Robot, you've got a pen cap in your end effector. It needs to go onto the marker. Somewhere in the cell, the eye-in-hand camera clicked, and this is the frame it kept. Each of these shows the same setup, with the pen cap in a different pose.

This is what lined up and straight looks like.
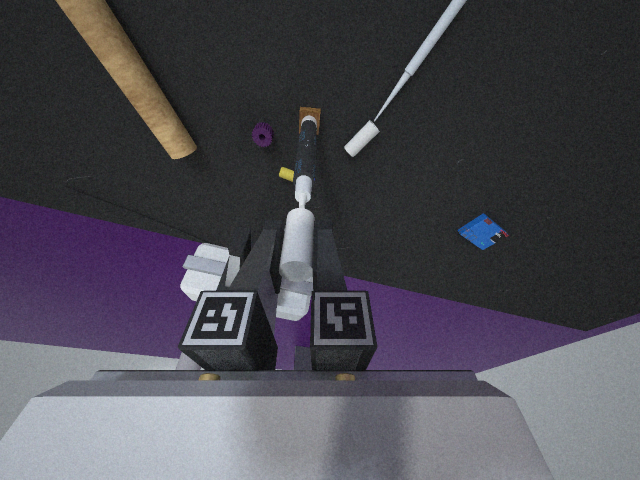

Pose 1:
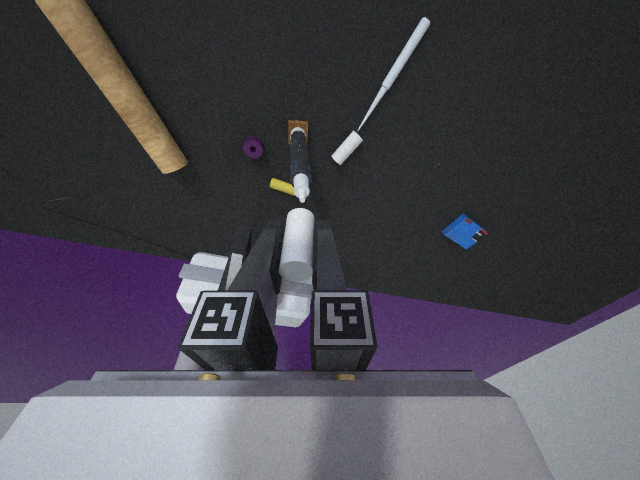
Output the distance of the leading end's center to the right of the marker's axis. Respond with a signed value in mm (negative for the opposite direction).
-1.6
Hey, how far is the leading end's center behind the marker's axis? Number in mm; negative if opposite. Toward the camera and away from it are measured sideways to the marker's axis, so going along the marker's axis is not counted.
0.9
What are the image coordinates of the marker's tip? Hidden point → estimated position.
(302, 200)
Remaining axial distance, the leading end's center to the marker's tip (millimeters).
18.0 mm

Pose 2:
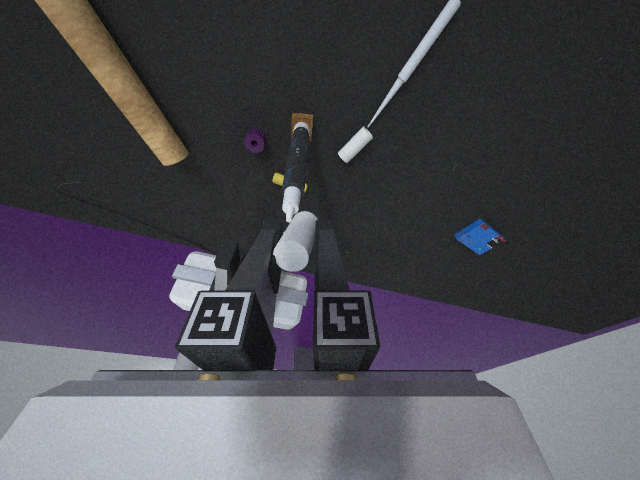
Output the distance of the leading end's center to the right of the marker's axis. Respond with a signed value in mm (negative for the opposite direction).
9.7
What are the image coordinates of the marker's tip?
(288, 220)
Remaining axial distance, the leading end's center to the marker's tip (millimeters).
2.9 mm

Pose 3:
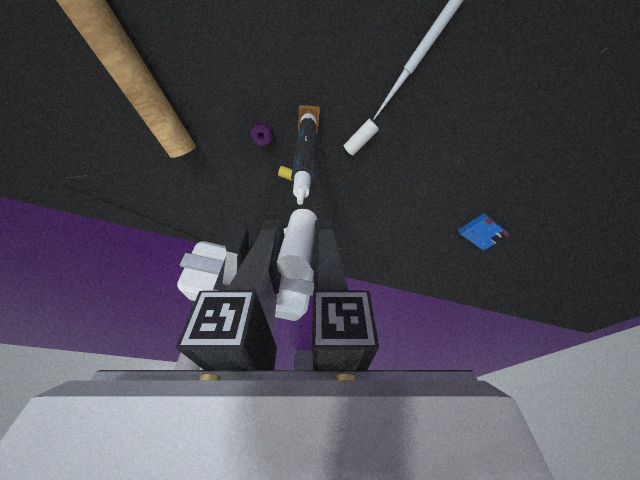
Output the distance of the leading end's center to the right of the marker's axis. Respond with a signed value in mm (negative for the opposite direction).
3.1
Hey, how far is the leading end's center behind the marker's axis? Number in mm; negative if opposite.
4.3
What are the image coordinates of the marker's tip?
(300, 202)
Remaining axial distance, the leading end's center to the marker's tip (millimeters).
10.3 mm

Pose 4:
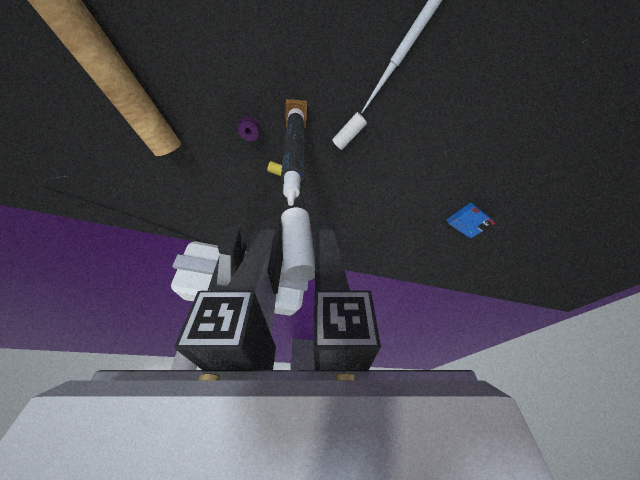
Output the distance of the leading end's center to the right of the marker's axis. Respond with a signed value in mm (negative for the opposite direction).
2.9
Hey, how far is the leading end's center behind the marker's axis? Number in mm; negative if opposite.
0.3
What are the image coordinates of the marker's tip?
(290, 203)
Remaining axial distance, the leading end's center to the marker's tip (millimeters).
11.5 mm

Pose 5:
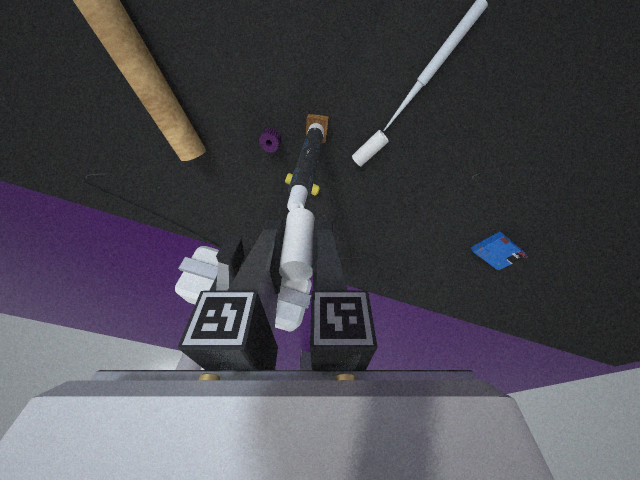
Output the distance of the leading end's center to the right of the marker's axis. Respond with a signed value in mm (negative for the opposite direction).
4.6
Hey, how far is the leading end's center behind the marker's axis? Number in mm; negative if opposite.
-2.2
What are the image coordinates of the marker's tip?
(292, 218)
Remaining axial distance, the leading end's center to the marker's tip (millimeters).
0.8 mm

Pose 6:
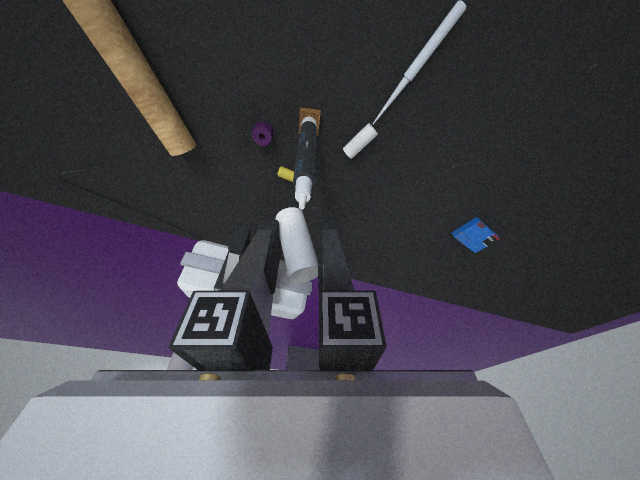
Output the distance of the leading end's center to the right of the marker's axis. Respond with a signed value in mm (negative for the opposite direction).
-6.3
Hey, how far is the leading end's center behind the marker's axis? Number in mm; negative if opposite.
-2.4
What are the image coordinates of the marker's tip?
(301, 207)
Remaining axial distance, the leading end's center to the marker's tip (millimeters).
13.0 mm
